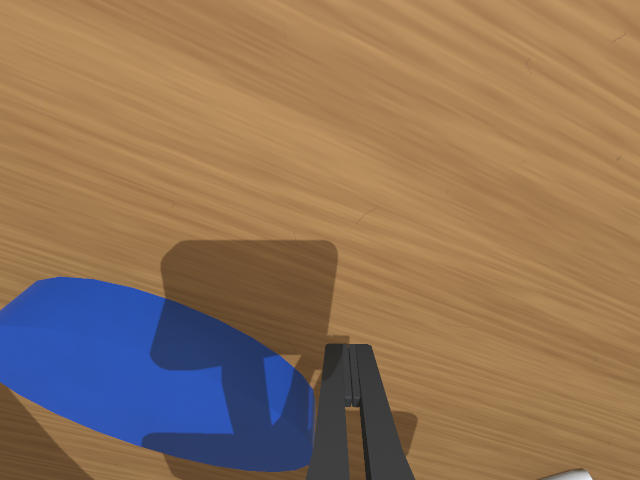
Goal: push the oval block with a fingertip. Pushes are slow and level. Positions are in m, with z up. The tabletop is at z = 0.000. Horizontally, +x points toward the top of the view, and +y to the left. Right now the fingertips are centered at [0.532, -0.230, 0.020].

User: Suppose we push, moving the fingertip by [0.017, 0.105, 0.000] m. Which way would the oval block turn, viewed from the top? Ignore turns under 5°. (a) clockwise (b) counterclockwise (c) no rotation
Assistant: c

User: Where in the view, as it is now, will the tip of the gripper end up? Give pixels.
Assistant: [24, 308]
